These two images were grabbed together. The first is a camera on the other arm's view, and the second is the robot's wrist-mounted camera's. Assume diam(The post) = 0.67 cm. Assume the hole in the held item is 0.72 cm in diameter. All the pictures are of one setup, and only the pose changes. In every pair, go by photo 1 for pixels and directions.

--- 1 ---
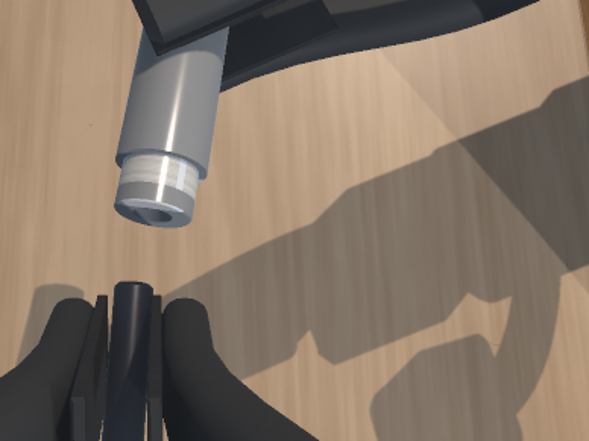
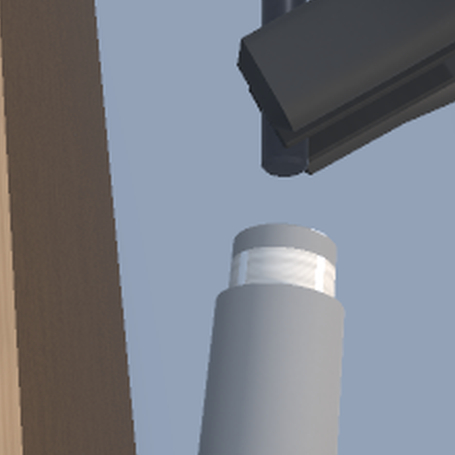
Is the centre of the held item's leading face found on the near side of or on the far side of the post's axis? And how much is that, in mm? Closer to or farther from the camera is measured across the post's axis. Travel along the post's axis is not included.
0 mm
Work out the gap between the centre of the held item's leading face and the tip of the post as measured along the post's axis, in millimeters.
12 mm

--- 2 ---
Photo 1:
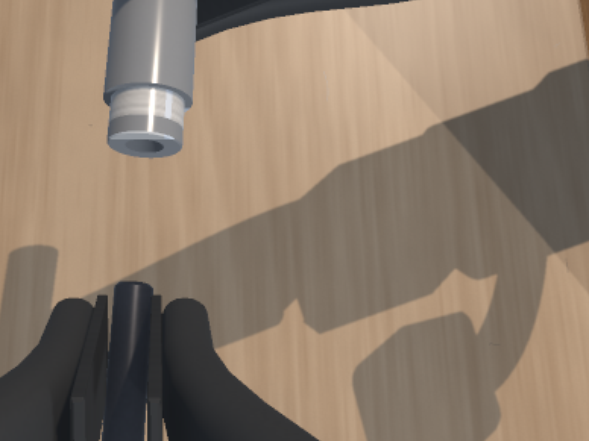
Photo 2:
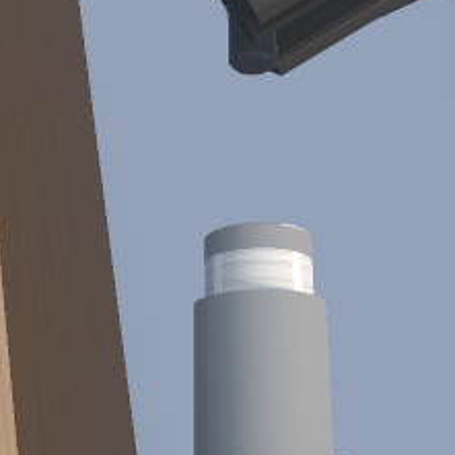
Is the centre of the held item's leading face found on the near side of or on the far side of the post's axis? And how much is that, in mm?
0 mm
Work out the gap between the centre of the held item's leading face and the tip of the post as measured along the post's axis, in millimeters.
25 mm
